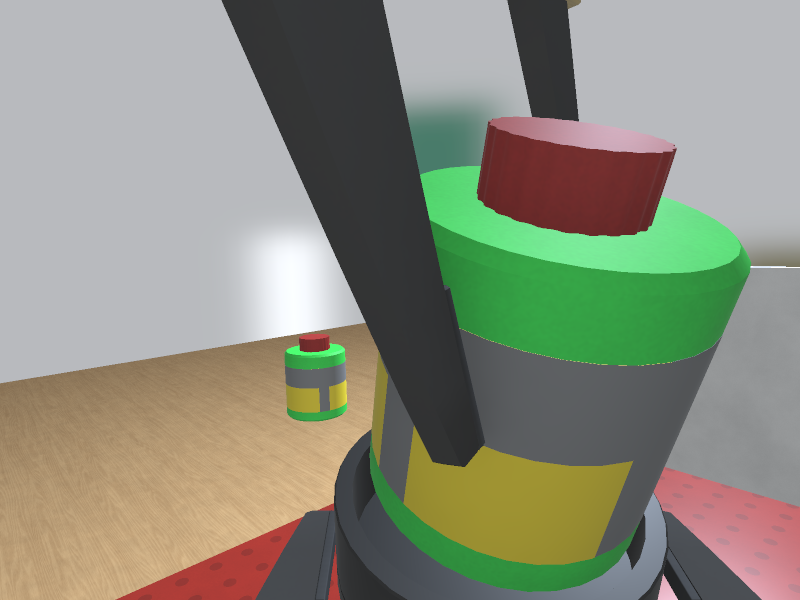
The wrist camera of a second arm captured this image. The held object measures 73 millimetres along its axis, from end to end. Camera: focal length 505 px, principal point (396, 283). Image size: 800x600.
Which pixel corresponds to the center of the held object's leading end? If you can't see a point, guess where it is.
(496, 470)
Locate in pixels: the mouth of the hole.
(492, 483)
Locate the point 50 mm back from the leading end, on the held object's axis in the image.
(546, 266)
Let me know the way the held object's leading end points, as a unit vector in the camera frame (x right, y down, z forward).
[-0.09, 0.89, 0.44]
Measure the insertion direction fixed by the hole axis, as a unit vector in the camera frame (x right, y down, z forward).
[0.00, 0.95, 0.31]
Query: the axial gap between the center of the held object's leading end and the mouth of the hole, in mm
4.5 mm
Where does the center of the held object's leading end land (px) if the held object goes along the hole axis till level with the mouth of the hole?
(495, 487)
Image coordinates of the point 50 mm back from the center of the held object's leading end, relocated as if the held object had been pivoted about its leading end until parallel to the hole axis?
(513, 252)
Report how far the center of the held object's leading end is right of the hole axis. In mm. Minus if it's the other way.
0.8
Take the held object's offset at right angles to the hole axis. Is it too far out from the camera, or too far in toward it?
Too far in toward the camera, 1.1 mm.
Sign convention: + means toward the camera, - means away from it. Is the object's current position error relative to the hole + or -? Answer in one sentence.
The error is +.
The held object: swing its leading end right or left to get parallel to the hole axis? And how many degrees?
Right, 7 deg
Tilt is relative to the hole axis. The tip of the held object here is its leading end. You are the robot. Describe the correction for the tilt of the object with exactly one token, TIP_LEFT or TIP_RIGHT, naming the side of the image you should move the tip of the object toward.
TIP_RIGHT
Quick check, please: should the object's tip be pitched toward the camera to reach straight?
Yes
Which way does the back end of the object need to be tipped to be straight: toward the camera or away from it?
The back end needs to be tipped away from the camera.
